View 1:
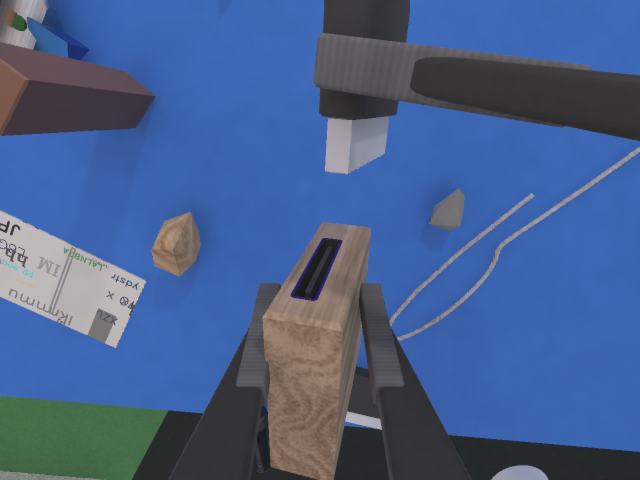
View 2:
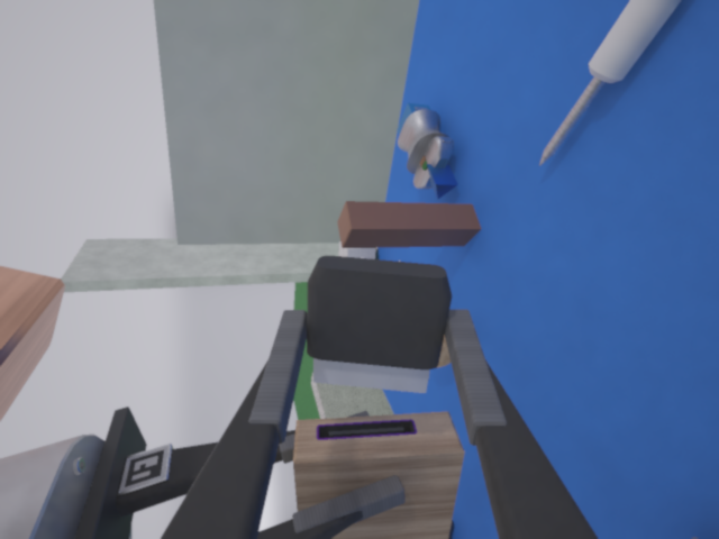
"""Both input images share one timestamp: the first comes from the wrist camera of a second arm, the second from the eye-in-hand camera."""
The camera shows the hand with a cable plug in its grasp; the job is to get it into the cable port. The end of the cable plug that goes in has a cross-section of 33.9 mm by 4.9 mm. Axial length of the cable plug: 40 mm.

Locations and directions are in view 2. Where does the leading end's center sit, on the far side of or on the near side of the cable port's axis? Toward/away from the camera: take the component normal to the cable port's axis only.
near side
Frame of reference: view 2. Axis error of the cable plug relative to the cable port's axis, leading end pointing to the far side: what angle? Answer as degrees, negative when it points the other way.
+0.5
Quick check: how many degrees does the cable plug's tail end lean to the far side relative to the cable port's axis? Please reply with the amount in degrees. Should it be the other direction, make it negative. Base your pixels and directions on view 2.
-0.5
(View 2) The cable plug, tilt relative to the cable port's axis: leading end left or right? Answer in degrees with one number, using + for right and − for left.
-3.0
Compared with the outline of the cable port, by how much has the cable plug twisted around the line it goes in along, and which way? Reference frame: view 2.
Clockwise, 8.8°.
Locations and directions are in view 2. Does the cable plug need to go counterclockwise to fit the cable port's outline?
Yes
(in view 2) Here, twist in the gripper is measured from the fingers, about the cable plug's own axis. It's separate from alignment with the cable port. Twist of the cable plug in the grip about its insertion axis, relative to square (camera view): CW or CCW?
CW
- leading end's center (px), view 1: (359, 161)
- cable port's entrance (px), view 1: (320, 264)
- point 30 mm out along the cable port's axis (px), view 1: (323, 158)
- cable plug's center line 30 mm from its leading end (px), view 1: (373, 15)
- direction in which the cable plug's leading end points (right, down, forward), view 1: [-0.05, 0.92, 0.38]
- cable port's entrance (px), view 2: (366, 429)
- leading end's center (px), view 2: (369, 382)
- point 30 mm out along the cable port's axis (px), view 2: (368, 363)
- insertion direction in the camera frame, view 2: [-0.02, 0.90, 0.43]
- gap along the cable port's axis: 30 mm
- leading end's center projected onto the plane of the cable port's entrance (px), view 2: (367, 451)
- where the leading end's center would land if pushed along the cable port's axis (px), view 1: (351, 270)
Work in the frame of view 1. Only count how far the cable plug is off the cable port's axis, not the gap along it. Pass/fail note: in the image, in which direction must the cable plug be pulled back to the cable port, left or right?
Left
